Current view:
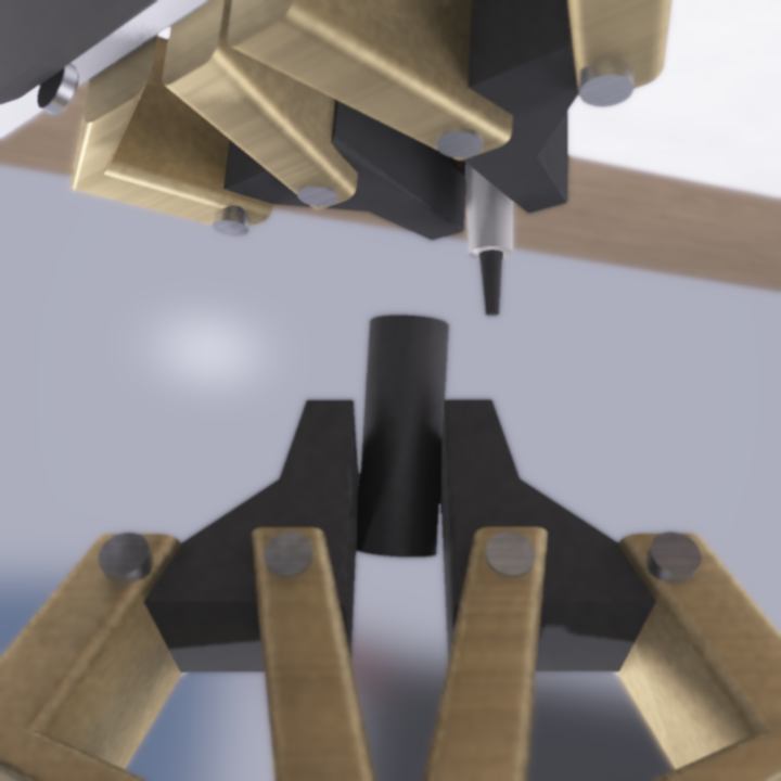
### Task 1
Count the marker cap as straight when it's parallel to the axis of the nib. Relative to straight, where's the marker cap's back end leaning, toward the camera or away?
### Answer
It's leaning away from the camera.

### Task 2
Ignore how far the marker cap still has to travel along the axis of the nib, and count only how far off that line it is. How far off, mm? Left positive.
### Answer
10 mm

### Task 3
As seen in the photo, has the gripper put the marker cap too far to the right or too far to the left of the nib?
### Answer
It has put it too far to the left.

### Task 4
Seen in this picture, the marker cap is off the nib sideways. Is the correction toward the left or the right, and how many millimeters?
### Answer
Toward the right, 10 mm

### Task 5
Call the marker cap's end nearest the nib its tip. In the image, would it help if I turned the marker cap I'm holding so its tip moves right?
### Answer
No

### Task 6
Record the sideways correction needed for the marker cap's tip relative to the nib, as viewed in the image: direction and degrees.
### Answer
Left, 4°

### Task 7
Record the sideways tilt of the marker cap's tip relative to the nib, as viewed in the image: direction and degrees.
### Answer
Right, 4°
